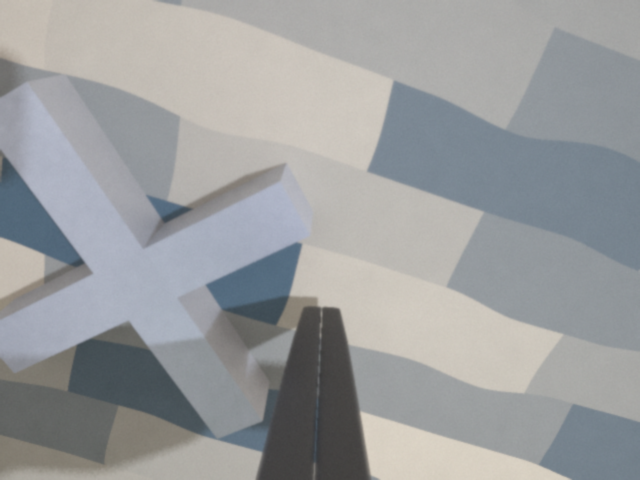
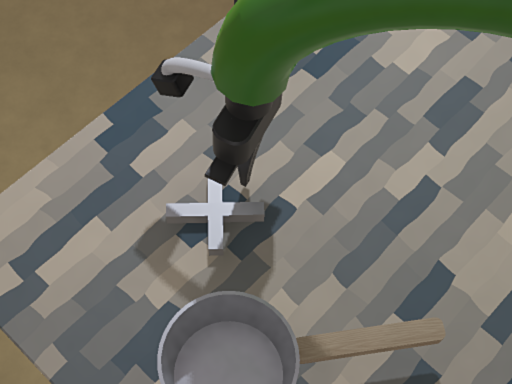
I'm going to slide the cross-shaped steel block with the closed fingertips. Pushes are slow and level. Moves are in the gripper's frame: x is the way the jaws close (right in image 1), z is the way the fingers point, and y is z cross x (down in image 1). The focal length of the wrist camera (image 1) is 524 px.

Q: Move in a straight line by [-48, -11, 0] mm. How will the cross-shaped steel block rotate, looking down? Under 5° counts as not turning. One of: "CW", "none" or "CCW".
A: none

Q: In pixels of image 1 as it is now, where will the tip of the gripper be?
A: [145, 270]

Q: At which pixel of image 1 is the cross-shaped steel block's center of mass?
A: [147, 270]

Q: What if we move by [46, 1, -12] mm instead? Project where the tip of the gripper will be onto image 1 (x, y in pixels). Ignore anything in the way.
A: [496, 350]
